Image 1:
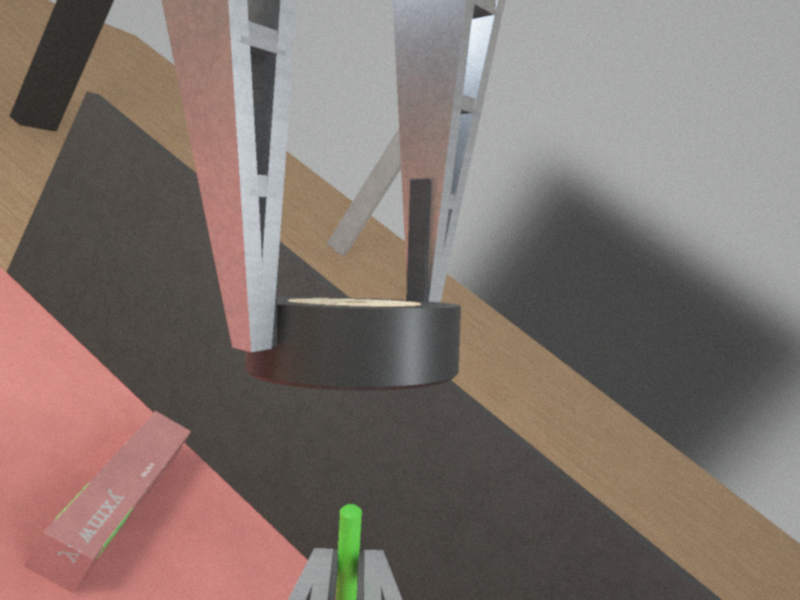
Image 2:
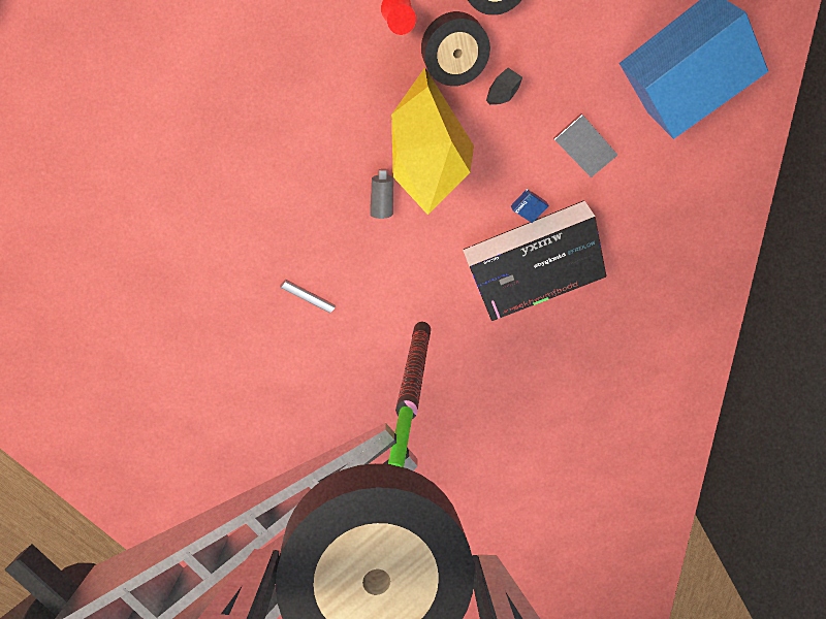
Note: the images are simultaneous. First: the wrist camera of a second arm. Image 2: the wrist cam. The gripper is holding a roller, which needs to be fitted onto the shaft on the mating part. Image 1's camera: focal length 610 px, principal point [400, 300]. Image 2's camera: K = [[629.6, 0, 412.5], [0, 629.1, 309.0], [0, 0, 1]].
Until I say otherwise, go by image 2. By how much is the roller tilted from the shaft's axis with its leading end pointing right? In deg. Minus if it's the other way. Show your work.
Leading end at [373, 548]
10 mm back along its center line: [375, 573]
If it were straight, that would be at [367, 580]
The difference has a component of 7.0 px right
At about 4.83 px/mm, that's 7.0 / 4.83 = 1.4 mm
Its back end leans asin(1.4 / 10) = 8° that way, so its leading end points left
=> -8
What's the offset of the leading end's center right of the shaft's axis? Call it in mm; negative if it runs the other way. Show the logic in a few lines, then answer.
Leading end at [373, 548], shaft at [394, 471]
Gap along the axis ≈ 31.1 mm
Pushed straight on, it lands at [390, 470]
Its miss has a component of 4.7 px left
Scale that way ≈ 3.72 px/mm
Offset = 4.7 / 3.72 = 1.3 mm
=> -1.3
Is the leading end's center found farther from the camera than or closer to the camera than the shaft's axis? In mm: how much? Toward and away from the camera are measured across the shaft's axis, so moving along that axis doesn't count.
0.1 mm closer
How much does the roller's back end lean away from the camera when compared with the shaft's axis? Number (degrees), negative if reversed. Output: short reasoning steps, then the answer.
Leading end at [373, 548]
10 mm back along its center line: [375, 573]
If it were straight, that would be at [367, 580]
The difference has a component of 8.1 px closer to the camera
At about 3.89 px/mm, that's 8.1 / 3.89 = 2.1 mm
Its back end leans asin(2.1 / 10) = 12° that way, so its leading end points farther from the camera
=> -12
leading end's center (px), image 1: [353, 371]
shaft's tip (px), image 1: [351, 508]
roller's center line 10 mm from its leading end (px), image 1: [354, 319]
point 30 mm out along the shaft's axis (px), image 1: [358, 375]
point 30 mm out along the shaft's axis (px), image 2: [380, 546]
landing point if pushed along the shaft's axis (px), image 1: [345, 510]
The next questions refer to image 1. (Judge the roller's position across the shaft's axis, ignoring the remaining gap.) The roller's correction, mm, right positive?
1.0 mm
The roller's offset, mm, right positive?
-1.0 mm
